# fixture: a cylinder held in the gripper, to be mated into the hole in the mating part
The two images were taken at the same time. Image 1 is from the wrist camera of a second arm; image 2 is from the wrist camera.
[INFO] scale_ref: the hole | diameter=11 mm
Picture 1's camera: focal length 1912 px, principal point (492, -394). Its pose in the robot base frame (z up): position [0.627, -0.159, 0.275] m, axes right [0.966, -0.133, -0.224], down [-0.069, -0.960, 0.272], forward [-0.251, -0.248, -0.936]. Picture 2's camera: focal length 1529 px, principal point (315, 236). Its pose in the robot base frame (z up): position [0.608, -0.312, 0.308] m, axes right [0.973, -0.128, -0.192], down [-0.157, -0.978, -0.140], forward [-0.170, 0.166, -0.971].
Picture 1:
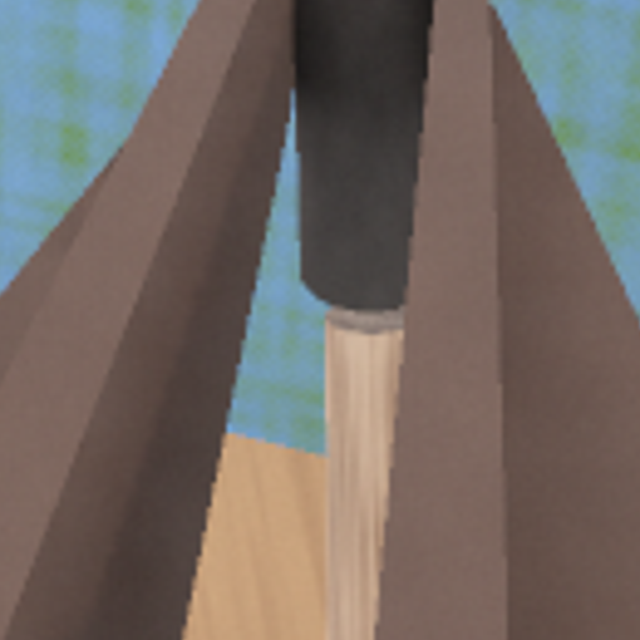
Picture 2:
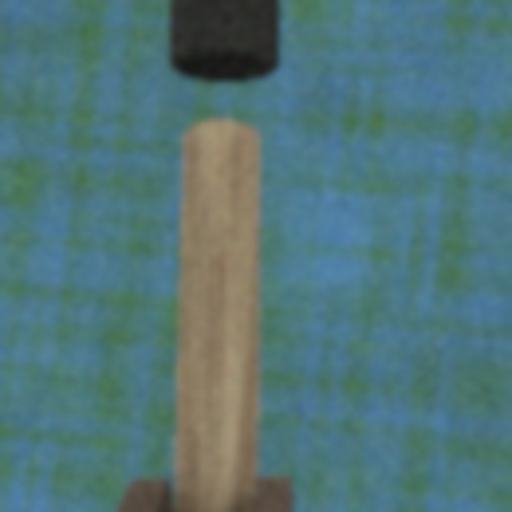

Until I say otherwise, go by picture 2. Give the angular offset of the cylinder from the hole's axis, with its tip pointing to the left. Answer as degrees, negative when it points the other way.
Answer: 0
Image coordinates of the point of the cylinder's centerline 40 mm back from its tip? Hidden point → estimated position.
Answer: (217, 450)
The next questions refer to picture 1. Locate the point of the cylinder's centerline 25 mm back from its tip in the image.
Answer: (377, 574)
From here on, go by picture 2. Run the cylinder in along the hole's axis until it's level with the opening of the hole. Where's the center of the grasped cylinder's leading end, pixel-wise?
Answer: (222, 79)
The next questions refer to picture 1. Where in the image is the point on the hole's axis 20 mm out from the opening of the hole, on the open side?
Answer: (377, 462)
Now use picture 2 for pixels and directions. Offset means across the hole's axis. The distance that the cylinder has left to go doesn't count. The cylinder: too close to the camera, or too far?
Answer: Too far
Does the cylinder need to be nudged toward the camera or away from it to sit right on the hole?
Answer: Toward it
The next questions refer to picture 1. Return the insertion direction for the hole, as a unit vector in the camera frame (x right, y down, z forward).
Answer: [0.00, -0.97, -0.22]
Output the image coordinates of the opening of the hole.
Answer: (373, 272)
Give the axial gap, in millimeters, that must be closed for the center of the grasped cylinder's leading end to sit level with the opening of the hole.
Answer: 8 mm
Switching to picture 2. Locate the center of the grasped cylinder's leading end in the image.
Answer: (221, 137)
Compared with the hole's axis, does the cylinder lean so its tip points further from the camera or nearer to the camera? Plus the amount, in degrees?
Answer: Further, 12°
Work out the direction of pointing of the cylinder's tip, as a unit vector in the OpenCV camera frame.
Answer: [-0.01, -0.92, 0.39]
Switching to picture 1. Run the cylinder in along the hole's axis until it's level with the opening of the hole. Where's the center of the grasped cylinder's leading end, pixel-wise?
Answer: (373, 242)
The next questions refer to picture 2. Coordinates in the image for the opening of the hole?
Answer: (224, 67)
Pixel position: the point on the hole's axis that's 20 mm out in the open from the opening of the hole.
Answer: (221, 227)
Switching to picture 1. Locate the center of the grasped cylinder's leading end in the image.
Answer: (375, 313)
